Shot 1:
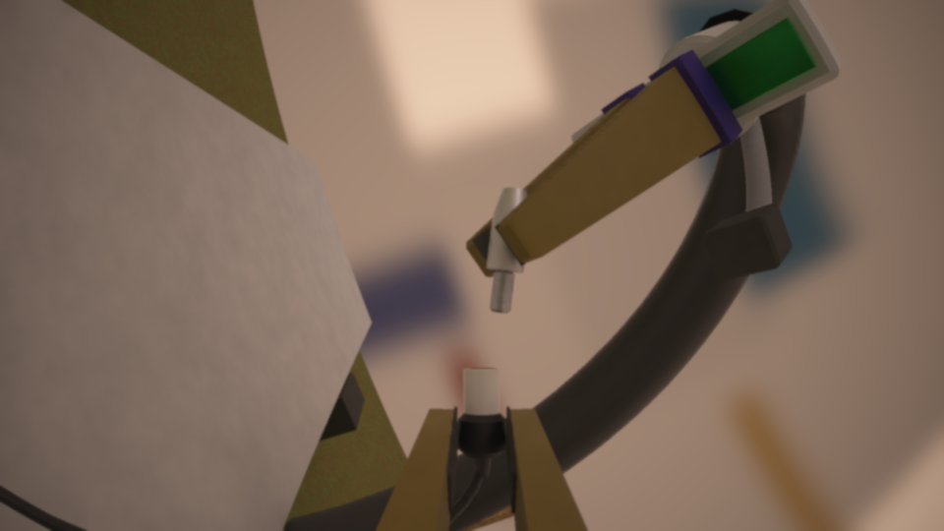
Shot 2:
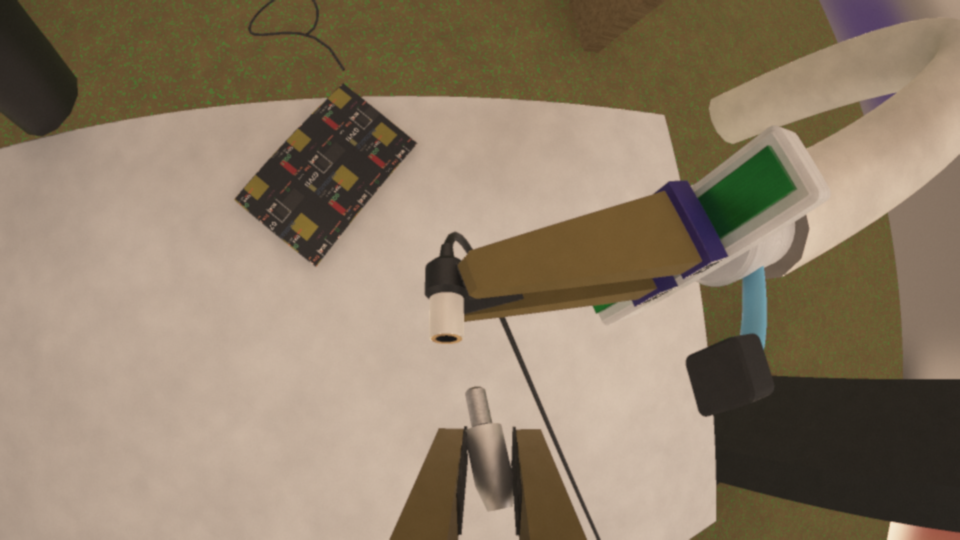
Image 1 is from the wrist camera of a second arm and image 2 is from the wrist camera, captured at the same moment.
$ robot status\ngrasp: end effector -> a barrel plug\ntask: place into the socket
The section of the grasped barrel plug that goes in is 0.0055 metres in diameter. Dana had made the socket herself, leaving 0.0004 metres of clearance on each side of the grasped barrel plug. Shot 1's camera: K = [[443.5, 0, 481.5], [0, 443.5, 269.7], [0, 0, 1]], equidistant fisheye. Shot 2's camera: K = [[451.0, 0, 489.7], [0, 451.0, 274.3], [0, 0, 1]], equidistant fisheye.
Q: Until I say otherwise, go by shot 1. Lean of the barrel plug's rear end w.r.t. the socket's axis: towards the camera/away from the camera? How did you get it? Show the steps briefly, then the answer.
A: Tip at [499, 312]
30 mm back along its center line: [513, 199]
If it were straight, that would be at [498, 202]
The difference has a component of 4.4 px towards the camera
At about 1.22 px/mm, that's 4.4 / 1.22 = 3.6 mm
Its rear end leans asin(3.6 / 30) = 7° that way, so its tip points away from the camera
=> towards

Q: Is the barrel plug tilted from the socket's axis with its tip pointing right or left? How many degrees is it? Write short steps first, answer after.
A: Tip at [499, 312]
30 mm back along its center line: [513, 199]
If it were straight, that would be at [498, 202]
The difference has a component of 14.4 px right
At about 3.73 px/mm, that's 14.4 / 3.73 = 3.9 mm
Its rear end leans asin(3.9 / 30) = 7° that way, so its tip points left
=> left, 7 degrees

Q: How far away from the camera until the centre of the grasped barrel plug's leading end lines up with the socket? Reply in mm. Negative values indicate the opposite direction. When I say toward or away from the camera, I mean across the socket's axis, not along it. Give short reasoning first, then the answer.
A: Shot 1: tip at [499, 312], socket at [482, 368]
Shot 2: tip at [474, 388], socket at [446, 338]
Let g be the gap along the axis, d the offset away from shot 1's camera, and s the offset to the right in shot 1
s ≈ 4.7 mm
In shot 1 it looks 14.4 mm out along the axis: 1.0 g + 0.04 d = 14.4
In shot 2 it looks 7.3 mm across the axis (right is positive): -0.92 d + 0.4 s = 7.3
Solving: g = 14.6 mm, d = -5.9 mm
=> 5.9
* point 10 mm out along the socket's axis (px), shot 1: [482, 331]
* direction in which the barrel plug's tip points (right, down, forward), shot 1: [-0.13, 0.99, -0.05]
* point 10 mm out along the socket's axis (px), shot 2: [446, 373]
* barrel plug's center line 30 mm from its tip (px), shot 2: [498, 500]
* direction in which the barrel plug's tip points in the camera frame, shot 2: [-0.20, -0.84, 0.50]
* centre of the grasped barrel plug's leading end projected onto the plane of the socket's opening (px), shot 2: [473, 336]
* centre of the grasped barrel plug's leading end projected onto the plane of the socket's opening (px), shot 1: [499, 369]
